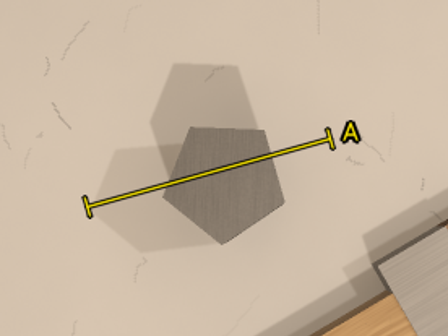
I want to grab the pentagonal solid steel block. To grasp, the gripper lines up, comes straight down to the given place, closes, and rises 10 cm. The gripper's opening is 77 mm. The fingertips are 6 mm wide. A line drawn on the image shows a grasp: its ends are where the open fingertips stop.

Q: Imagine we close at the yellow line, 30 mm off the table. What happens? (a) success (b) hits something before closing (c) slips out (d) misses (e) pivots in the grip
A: a
